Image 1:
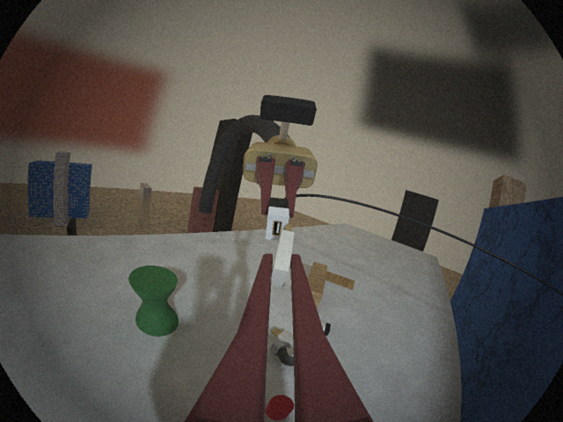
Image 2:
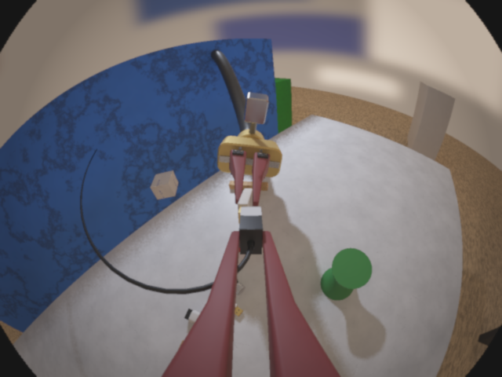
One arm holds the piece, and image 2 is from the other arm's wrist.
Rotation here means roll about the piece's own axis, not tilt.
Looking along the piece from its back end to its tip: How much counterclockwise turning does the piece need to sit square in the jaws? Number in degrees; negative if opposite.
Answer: 9
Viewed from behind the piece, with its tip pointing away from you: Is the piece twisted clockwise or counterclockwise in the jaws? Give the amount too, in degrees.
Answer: Clockwise, 9 degrees
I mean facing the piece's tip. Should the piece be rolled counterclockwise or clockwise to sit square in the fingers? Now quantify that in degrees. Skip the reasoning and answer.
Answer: Clockwise, 9 degrees
